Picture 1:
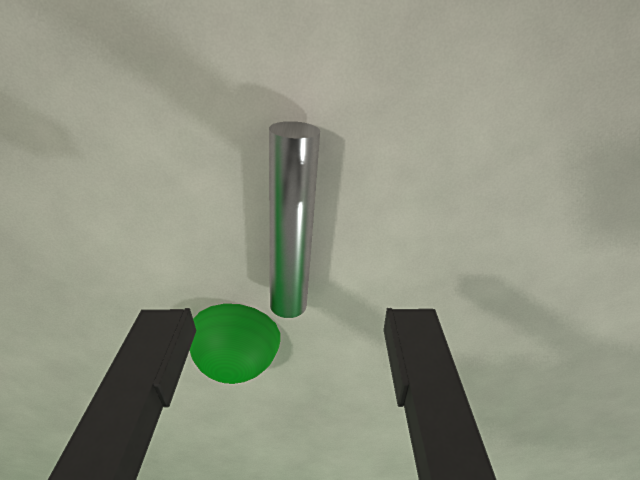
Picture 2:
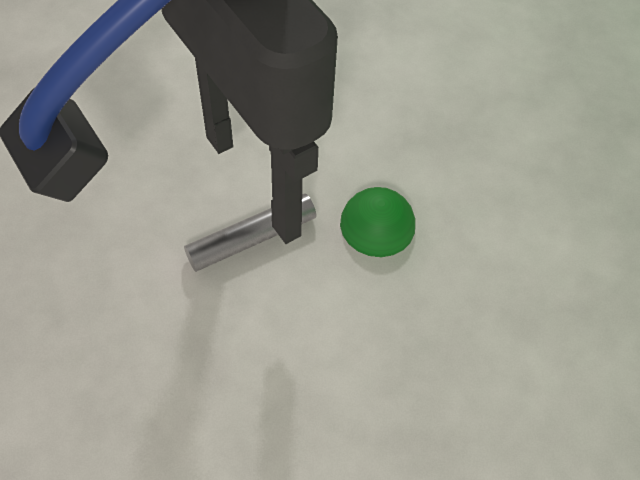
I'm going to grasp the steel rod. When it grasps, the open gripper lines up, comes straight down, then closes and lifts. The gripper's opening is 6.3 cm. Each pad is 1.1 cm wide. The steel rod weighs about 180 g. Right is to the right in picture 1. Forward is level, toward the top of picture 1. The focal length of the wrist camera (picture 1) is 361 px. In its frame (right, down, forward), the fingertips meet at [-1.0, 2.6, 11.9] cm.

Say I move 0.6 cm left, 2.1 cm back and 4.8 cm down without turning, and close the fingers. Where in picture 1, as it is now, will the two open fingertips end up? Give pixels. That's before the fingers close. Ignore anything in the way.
[218, 272] and [352, 272]

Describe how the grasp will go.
It's held firmly, and lifts cleanly.

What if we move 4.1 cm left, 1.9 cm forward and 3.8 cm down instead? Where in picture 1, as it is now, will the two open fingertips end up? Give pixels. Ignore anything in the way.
[105, 209] and [268, 209]

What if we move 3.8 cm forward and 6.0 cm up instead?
[11, 458] and [479, 457]
